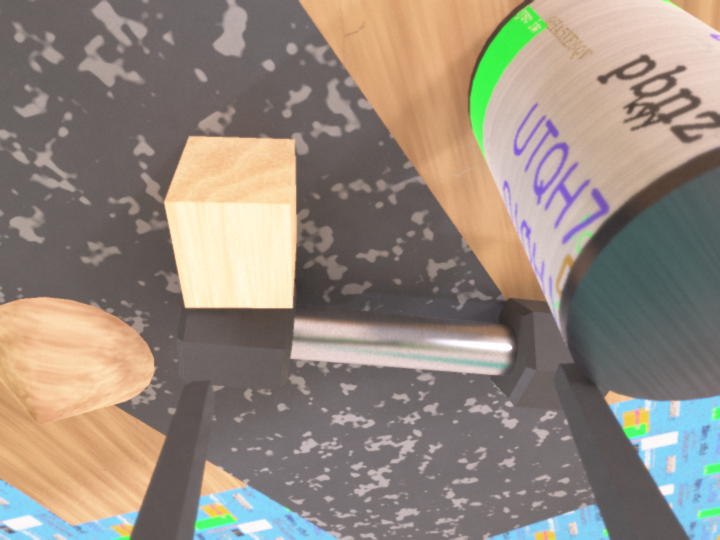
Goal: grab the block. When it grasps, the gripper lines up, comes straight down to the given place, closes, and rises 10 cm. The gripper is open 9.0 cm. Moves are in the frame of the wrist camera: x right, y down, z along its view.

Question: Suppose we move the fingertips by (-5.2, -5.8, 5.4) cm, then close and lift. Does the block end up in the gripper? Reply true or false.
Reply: true

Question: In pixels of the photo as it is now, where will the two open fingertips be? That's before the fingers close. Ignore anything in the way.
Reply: (105, 193) and (359, 183)

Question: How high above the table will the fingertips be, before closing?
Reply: 2.0 cm

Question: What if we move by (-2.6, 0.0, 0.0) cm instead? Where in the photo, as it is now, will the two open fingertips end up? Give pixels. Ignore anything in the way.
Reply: (111, 388) and (456, 371)

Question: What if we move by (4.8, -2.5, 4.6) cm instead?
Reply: (387, 288) and (647, 276)
